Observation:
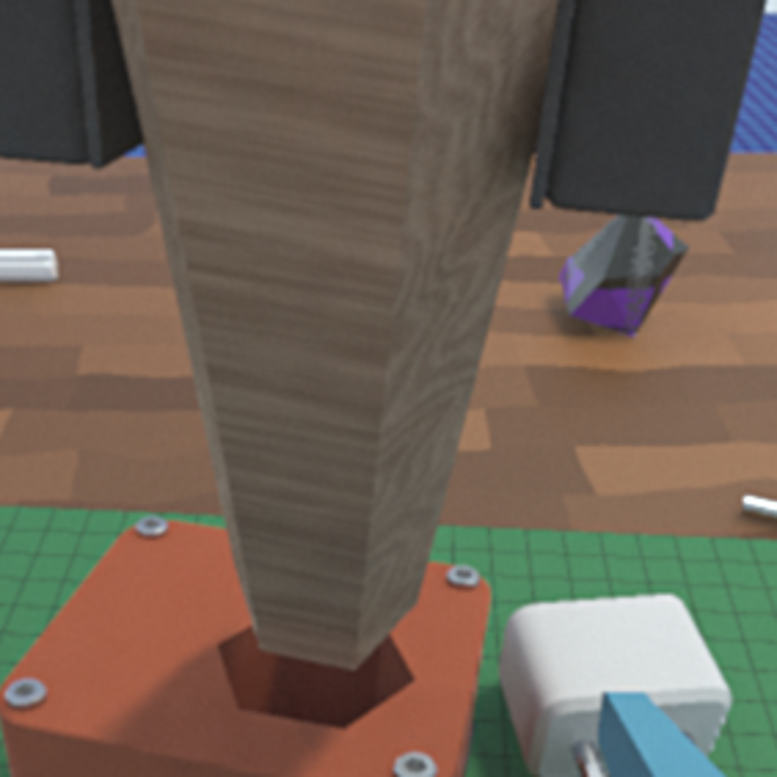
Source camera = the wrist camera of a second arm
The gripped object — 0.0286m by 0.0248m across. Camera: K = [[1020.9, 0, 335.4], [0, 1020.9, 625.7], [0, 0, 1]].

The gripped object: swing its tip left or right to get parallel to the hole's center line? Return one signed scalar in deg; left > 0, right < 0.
+1
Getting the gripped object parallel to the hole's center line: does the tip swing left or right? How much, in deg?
Left, 1°
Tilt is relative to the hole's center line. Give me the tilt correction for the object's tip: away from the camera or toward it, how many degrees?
Toward the camera, 35°
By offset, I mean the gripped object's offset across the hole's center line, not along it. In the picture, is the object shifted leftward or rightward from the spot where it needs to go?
It's shifted rightward.
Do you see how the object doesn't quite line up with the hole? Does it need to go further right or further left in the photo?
It needs to go further left.
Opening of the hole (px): [314, 662]
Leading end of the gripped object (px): [325, 583]
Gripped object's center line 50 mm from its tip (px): [326, 413]
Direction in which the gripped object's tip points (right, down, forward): [-0.01, 0.32, 0.95]
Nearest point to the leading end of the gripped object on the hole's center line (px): [317, 582]
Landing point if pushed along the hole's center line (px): [322, 663]
